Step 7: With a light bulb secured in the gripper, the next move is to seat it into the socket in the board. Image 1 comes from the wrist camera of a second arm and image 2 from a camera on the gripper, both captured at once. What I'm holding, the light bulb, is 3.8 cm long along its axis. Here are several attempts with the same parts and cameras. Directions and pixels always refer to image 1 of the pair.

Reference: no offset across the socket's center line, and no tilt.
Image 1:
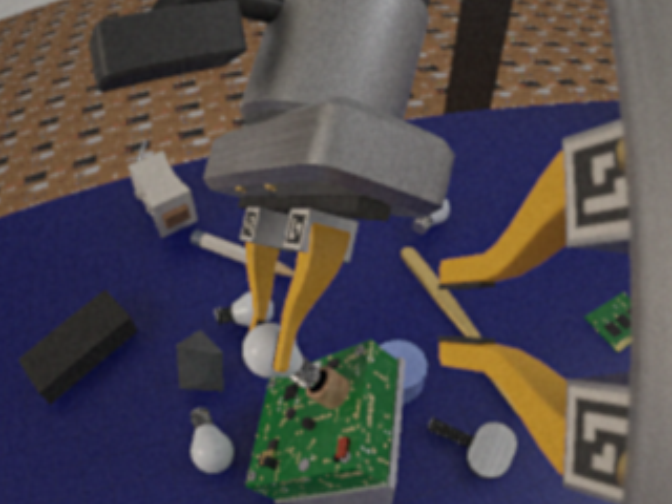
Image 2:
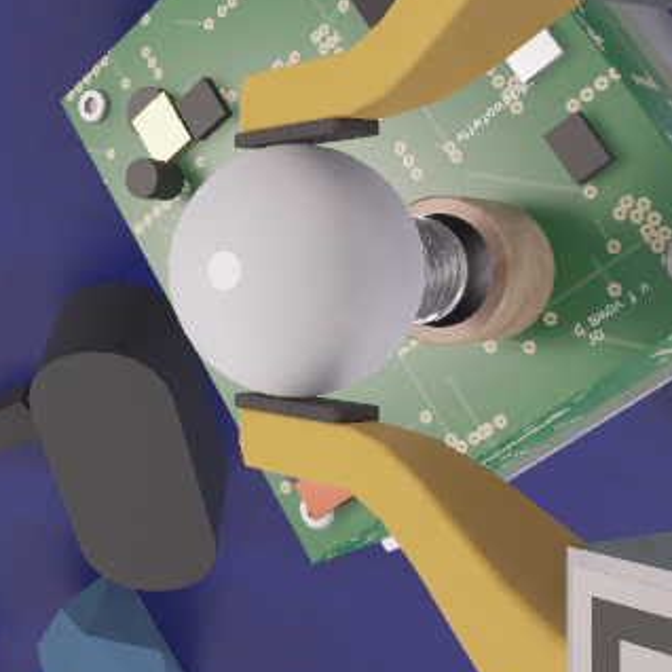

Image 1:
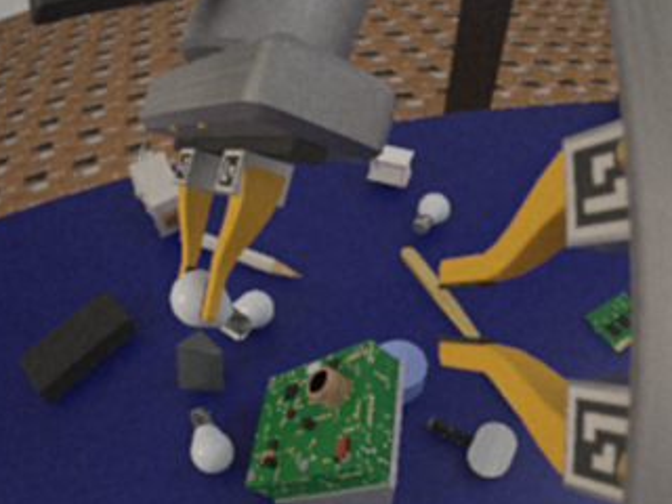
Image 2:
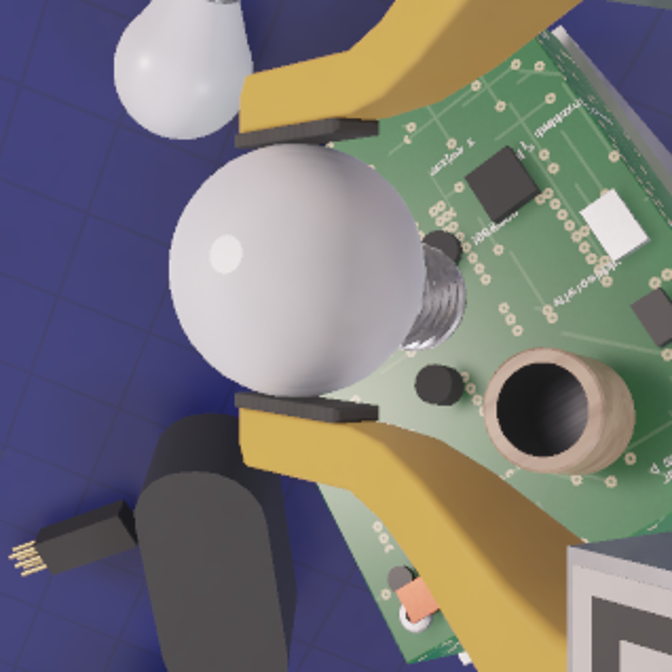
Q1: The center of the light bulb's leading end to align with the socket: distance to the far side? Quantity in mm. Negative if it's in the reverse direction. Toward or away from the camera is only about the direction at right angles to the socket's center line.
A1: -10

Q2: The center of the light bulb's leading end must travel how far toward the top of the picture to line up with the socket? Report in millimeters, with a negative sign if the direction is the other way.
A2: -1

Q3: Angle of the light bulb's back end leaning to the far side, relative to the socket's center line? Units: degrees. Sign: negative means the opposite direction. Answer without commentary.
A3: -2

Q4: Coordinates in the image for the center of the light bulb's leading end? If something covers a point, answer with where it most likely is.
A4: (243, 329)

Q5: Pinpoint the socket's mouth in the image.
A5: (318, 381)

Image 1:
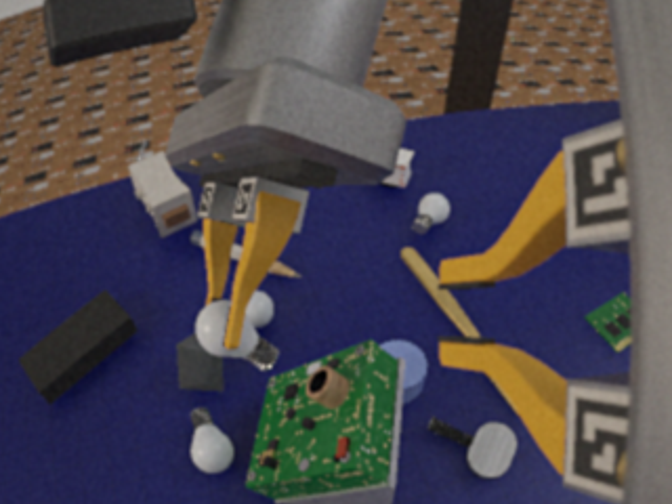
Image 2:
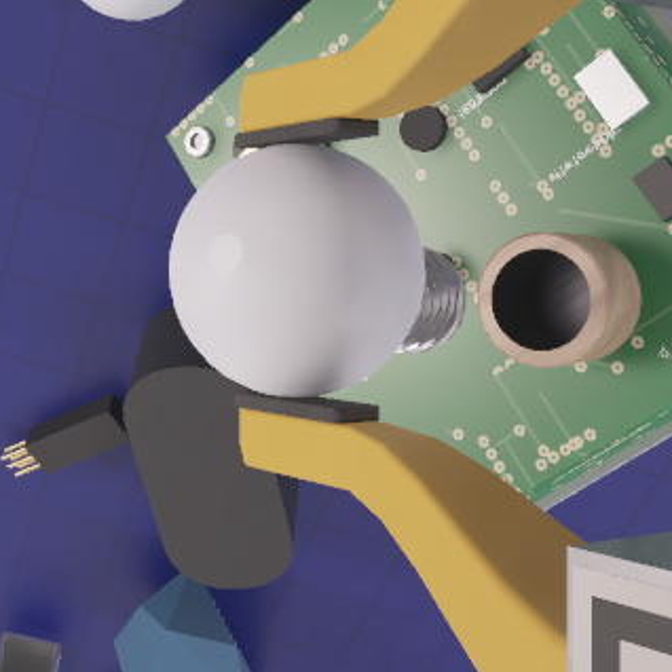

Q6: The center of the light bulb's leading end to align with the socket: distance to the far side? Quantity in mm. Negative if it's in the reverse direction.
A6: 0

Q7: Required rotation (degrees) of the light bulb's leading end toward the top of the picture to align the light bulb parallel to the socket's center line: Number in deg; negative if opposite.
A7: 0

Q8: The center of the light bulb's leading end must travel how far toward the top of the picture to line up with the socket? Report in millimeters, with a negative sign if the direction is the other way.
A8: +3

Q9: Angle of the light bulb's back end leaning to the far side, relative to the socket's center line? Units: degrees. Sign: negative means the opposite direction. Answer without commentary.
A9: +7

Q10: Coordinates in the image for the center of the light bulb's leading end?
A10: (270, 359)

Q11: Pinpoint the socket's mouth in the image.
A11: (318, 381)

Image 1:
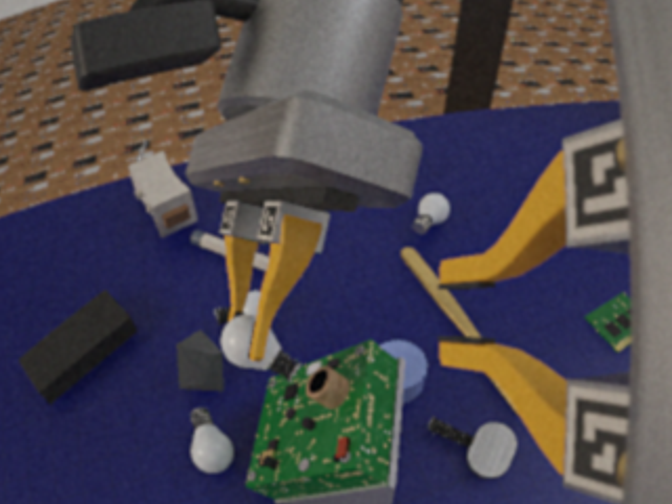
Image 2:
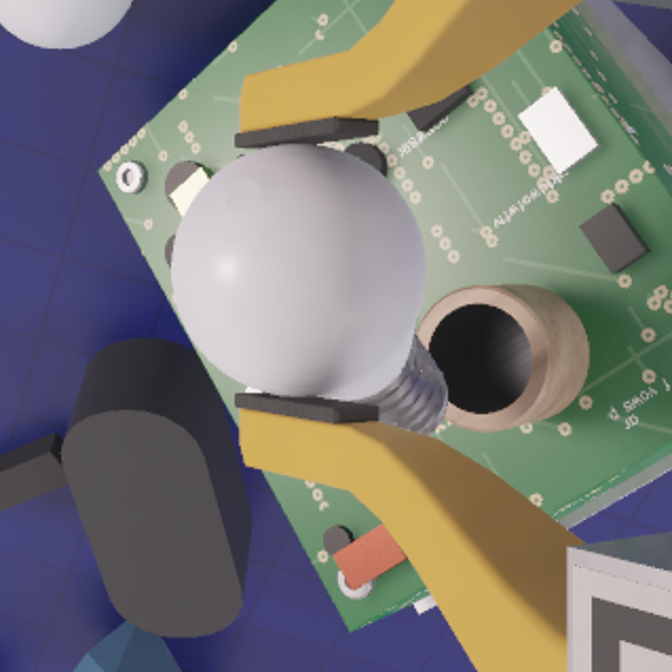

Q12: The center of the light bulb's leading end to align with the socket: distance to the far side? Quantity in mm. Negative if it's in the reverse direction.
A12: +4

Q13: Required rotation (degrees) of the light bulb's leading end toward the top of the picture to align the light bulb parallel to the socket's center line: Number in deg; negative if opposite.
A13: +1

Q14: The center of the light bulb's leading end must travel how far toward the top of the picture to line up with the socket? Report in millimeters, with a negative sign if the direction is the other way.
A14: +2

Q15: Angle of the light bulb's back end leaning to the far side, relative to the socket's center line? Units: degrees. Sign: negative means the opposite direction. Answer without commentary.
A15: +34

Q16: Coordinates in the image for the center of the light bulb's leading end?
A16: (295, 373)

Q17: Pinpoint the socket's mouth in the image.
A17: (318, 381)
